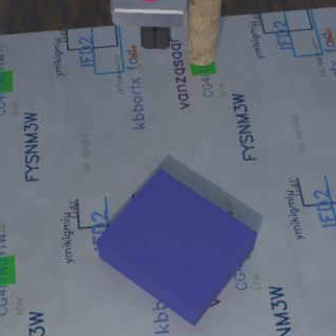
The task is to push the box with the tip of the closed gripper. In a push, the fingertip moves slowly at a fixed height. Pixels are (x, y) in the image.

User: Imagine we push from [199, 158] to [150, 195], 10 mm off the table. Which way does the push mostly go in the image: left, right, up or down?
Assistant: left

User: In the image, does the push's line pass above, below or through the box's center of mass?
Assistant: Above it

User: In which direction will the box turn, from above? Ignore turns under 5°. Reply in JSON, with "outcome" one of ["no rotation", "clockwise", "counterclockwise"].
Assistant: {"outcome": "counterclockwise"}
